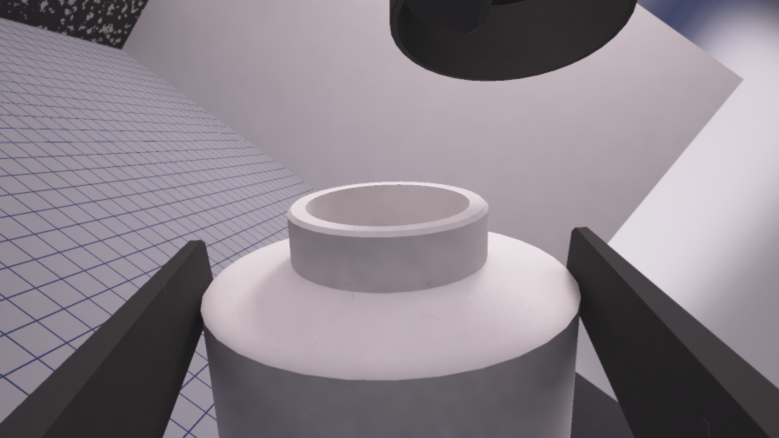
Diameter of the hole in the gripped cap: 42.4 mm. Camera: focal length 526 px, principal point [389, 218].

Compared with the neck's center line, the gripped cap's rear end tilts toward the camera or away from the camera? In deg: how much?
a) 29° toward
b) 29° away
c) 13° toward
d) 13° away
b

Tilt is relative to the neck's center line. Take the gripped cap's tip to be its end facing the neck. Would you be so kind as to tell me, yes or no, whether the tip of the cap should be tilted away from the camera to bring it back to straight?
Yes
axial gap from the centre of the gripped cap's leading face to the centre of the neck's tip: 33.6 mm
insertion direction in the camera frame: [0.03, 0.96, 0.28]

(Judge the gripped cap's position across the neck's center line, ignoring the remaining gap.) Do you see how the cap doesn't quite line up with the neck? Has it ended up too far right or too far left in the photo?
It's ended up too far right.

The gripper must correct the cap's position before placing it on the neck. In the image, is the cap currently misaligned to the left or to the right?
To the right
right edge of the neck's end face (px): [484, 201]
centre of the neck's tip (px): [387, 202]
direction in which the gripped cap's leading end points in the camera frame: [-0.01, 0.97, -0.23]

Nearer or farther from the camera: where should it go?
nearer

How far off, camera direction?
4.8 mm too far from the camera.
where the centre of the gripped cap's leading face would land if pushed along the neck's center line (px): [502, 196]
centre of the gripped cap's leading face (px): [508, 25]
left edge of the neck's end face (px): [294, 202]
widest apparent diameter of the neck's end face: 194 px
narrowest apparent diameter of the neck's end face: 49 px
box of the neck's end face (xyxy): [290, 181, 484, 231]
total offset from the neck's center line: 24.2 mm
